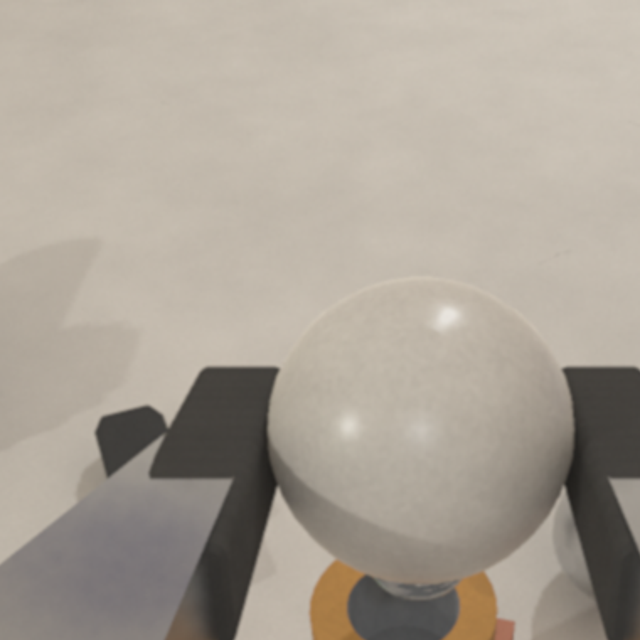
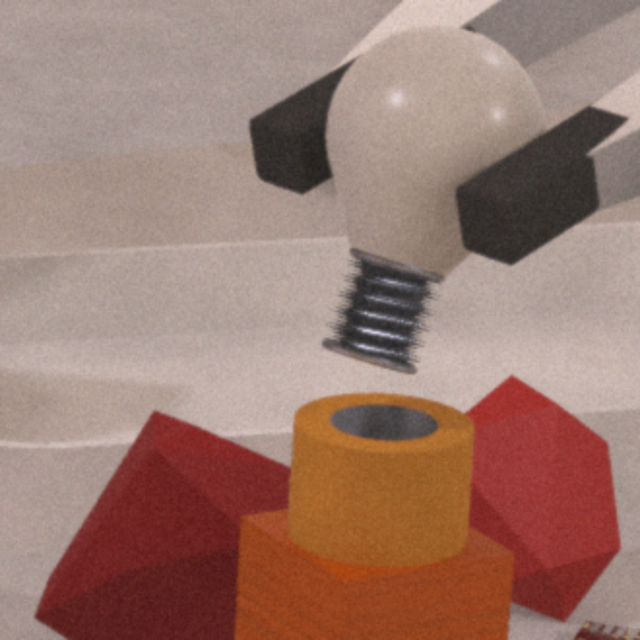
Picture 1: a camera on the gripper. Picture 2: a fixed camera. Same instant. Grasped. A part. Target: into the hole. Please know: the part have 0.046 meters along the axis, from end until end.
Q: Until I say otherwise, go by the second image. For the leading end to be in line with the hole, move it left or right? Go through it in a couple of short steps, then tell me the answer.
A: Leading end at [368, 360], hole at [384, 422]
Gap along the axis ≈ 8.6 mm
Pushed straight in, it lands at [364, 421]
Its miss has a component of 19.8 px left
Scale that way ≈ 7.44 px/mm
Offset = 19.8 / 7.44 = 2.7 mm
=> right
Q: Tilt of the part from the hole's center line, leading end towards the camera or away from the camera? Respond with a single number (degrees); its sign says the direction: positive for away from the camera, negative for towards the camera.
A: -16
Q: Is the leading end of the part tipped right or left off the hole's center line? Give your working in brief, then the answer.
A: Leading end at [368, 360]
30 mm back along its center line: [433, 146]
If it were straight, that would be at [381, 145]
The difference has a component of 51.7 px right
At about 7.54 px/mm, that's 51.7 / 7.54 = 6.9 mm
Its top leans asin(6.9 / 30) = 13° that way, so its leading end points left
=> left
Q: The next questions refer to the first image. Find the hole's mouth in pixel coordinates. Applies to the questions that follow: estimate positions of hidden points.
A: [403, 605]
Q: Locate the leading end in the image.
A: [418, 550]
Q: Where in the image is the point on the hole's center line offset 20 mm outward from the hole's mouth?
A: [401, 496]
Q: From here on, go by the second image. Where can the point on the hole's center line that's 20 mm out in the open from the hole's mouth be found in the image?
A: [393, 280]
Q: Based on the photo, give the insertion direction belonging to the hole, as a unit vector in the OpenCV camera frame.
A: [-0.07, 0.94, 0.34]
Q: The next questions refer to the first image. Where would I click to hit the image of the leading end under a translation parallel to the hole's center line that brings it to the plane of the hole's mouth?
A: [418, 594]
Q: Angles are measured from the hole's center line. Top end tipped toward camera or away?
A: toward
